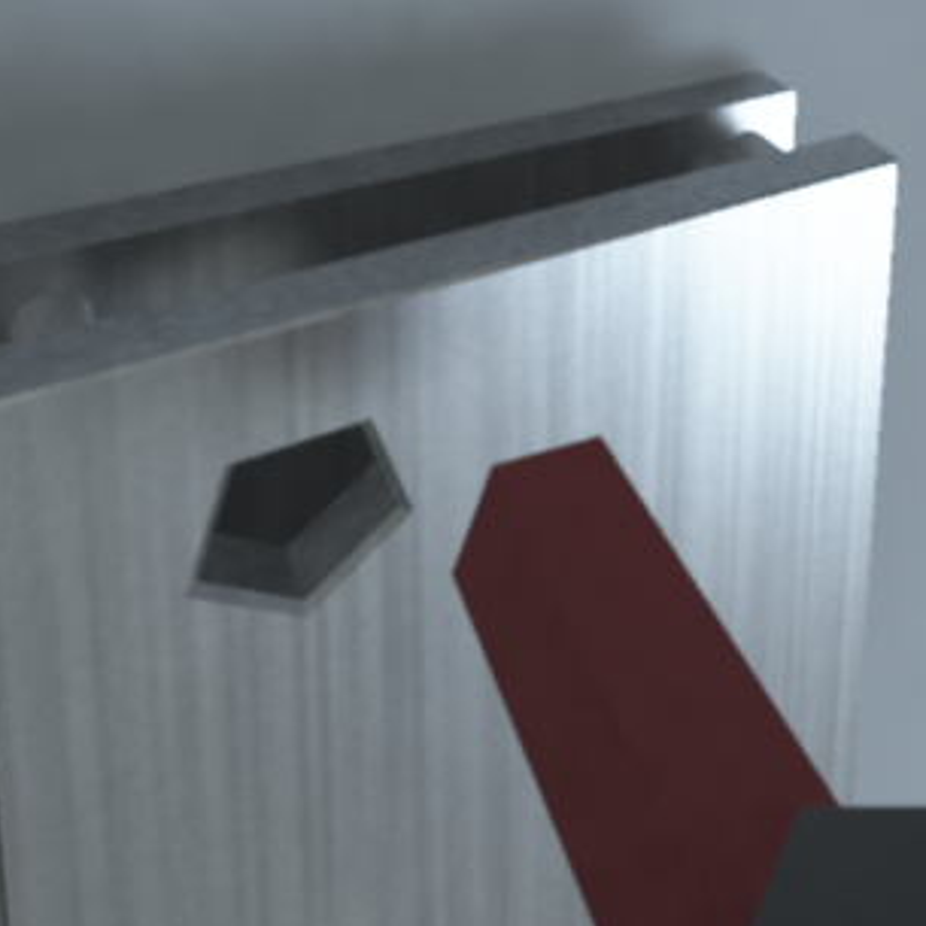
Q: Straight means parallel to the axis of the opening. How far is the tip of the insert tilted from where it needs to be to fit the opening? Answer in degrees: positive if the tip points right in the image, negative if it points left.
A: +3°
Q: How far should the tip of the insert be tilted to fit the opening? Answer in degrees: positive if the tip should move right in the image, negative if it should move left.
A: -3°
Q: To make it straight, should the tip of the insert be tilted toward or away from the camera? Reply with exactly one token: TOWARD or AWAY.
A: TOWARD
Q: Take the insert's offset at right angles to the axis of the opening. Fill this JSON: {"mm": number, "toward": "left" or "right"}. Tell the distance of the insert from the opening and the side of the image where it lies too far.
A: {"mm": 12.5, "toward": "right"}
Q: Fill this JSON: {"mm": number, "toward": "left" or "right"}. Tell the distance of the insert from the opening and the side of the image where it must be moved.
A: {"mm": 12.5, "toward": "left"}
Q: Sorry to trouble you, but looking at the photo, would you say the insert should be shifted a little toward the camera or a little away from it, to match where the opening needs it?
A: away
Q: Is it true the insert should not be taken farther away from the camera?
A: No
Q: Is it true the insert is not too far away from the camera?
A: Yes
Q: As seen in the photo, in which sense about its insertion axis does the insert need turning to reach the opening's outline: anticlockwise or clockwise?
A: anticlockwise
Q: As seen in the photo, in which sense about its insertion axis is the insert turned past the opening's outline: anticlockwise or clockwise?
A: clockwise
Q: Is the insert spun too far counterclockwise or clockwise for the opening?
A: Clockwise
